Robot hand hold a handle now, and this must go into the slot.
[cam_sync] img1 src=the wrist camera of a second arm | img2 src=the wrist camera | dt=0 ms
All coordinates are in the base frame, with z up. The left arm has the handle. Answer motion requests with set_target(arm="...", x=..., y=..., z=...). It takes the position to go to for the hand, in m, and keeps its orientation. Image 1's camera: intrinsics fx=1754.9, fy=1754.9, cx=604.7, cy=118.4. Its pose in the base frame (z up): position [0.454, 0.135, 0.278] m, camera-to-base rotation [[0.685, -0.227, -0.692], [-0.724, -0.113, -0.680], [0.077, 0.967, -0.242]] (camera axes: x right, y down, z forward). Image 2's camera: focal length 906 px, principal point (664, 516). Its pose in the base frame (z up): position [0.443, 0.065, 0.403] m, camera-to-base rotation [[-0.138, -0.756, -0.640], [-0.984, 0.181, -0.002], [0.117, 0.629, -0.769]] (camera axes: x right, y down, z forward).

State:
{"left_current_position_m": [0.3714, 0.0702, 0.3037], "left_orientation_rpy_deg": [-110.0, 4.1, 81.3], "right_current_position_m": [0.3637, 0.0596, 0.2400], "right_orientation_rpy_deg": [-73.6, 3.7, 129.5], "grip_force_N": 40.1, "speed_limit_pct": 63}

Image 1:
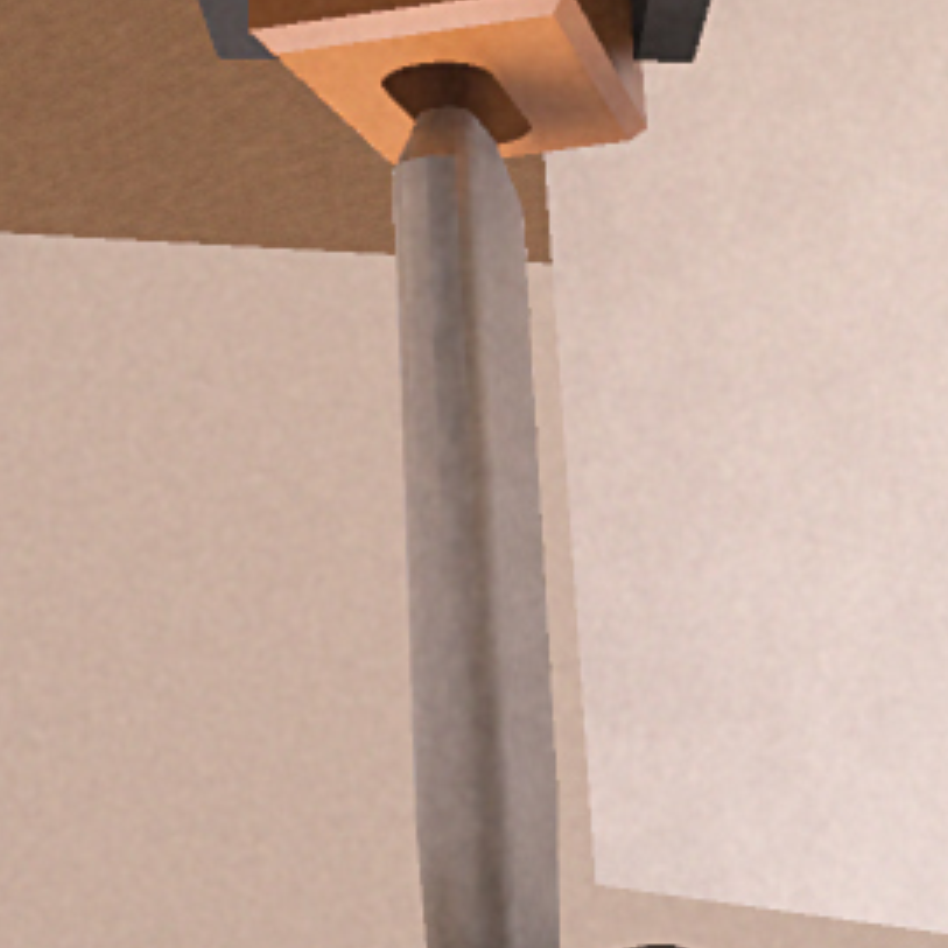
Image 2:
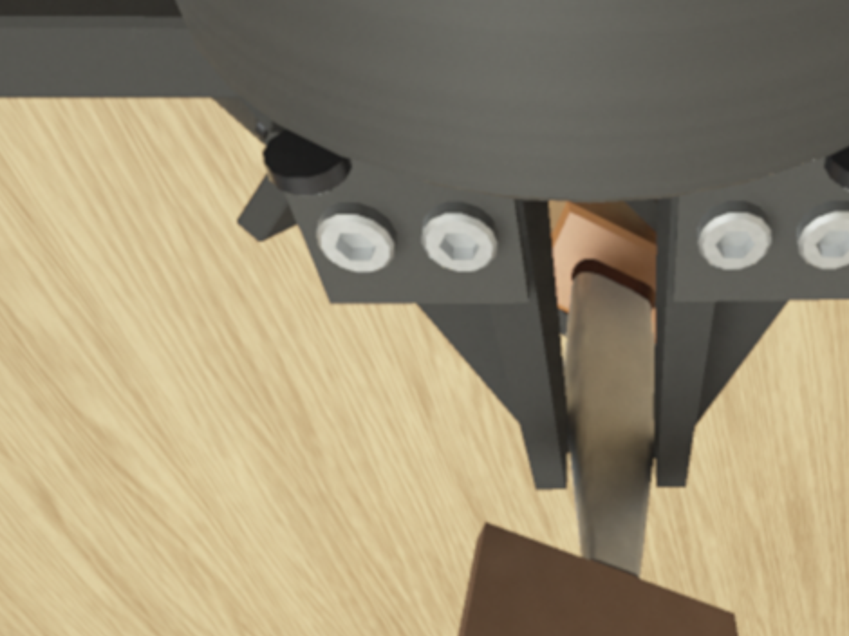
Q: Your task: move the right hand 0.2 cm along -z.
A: set_target(arm="right", x=0.3637, y=0.0596, z=0.2380)

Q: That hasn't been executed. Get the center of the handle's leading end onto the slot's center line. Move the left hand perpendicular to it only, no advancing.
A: set_target(arm="left", x=0.3711, y=0.0698, z=0.3037)

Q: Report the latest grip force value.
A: 40.1 N
